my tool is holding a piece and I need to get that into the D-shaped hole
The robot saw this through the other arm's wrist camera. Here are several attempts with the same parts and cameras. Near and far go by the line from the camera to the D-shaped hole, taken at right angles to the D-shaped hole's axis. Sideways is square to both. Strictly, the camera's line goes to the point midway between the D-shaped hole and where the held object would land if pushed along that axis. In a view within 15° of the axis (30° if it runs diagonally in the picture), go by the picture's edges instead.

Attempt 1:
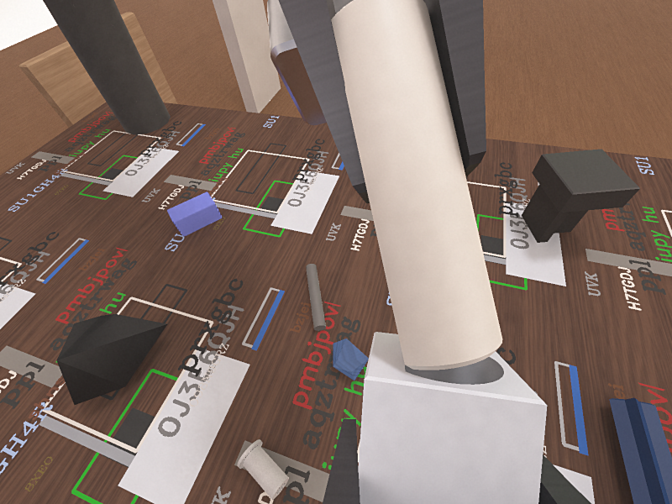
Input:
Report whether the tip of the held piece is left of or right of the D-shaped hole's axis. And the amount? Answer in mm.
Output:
0 mm

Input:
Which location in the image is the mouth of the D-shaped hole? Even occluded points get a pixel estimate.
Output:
[438, 357]

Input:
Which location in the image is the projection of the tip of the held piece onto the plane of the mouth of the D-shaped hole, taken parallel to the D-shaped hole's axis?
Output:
[439, 362]

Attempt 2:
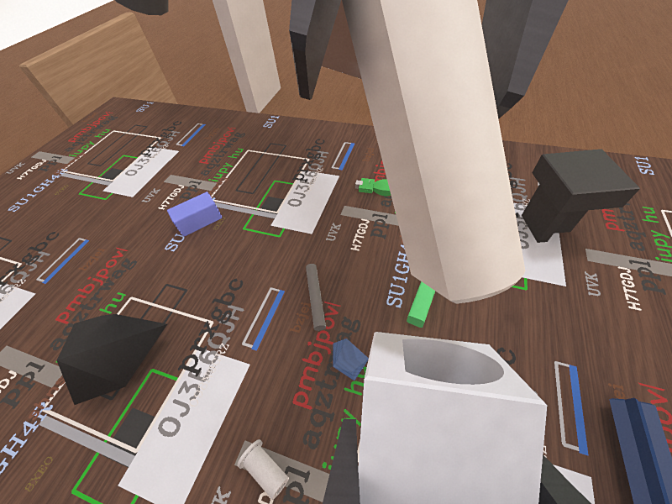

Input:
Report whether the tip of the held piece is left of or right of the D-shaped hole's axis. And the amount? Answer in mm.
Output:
right, 2 mm

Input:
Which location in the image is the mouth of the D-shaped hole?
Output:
[438, 357]

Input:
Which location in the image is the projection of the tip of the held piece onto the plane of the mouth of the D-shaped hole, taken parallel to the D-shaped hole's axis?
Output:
[453, 364]

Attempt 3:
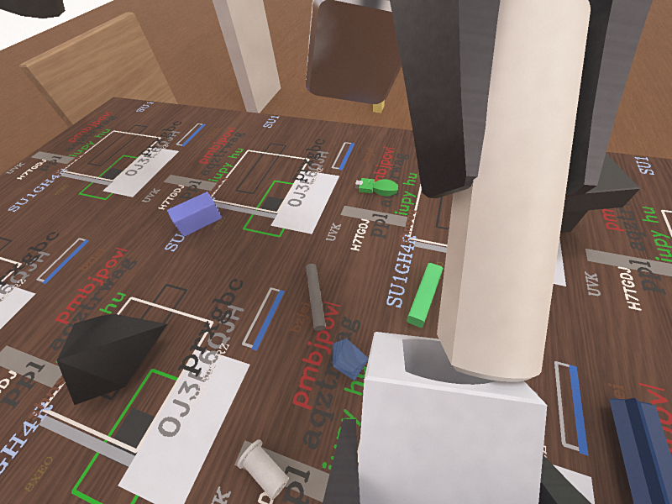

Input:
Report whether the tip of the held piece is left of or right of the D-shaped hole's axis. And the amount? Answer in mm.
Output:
right, 6 mm

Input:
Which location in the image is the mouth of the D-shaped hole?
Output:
[438, 357]

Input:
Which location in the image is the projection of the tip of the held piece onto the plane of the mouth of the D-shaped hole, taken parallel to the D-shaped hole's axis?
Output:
[474, 361]

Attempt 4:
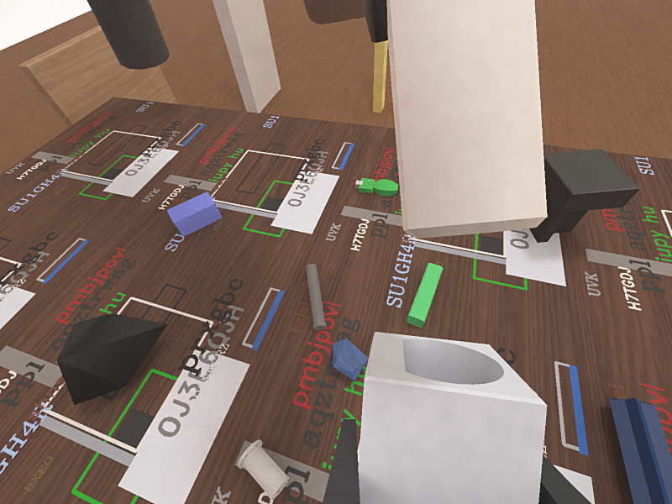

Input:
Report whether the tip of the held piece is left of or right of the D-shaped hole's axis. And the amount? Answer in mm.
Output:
right, 1 mm

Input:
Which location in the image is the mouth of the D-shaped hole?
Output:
[438, 357]

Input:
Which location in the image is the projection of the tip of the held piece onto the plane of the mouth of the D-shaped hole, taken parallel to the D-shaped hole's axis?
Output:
[439, 405]

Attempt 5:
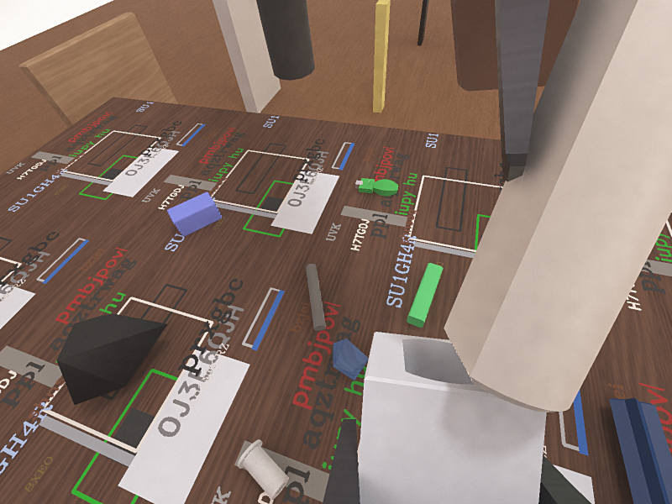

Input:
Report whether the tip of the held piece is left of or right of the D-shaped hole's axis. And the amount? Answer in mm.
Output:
right, 7 mm

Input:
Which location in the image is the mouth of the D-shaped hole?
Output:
[438, 357]

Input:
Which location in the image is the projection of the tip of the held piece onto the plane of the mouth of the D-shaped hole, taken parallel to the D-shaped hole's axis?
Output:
[487, 386]

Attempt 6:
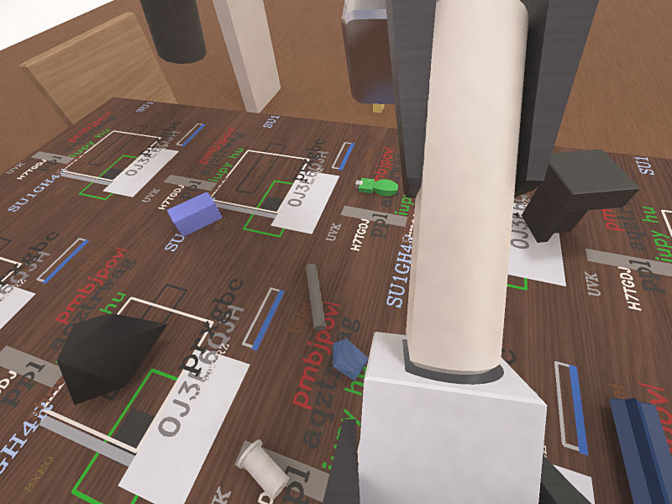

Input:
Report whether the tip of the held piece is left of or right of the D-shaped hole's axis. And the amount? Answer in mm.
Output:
0 mm

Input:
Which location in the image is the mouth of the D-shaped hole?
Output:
[438, 357]

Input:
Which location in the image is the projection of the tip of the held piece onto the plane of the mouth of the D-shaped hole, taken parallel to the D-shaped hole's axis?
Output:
[438, 357]

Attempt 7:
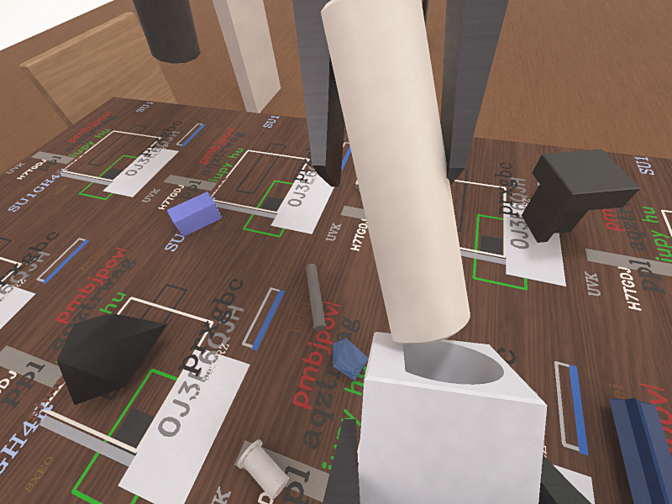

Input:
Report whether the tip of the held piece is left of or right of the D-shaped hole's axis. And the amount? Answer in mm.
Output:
left, 4 mm

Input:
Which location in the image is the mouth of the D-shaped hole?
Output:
[438, 357]

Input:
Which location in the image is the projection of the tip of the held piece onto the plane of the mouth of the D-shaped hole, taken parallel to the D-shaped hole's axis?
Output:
[418, 341]

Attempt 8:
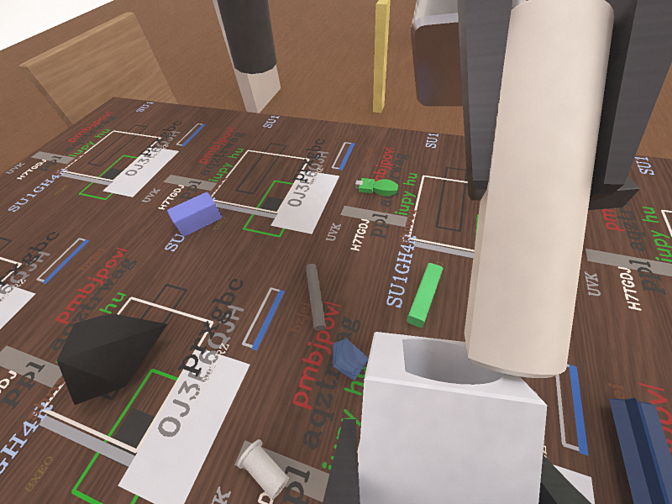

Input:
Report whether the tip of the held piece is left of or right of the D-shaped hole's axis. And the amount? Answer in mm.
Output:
right, 9 mm

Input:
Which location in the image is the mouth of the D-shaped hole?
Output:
[438, 357]

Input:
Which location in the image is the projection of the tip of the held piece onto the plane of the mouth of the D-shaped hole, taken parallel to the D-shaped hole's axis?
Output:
[498, 361]
